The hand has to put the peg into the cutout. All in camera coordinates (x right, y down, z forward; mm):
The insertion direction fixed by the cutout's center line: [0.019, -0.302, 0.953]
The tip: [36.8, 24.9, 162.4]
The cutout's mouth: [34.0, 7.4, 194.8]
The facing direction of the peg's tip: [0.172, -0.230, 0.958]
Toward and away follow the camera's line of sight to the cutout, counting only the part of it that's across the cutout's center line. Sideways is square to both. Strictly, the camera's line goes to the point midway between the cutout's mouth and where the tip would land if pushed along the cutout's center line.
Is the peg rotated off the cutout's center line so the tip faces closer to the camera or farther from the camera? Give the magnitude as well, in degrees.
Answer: Farther, 7°
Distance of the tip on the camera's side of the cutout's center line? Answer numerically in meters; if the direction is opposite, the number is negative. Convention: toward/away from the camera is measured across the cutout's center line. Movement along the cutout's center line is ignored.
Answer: -0.0077
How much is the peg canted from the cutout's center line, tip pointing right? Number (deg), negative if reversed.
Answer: 6
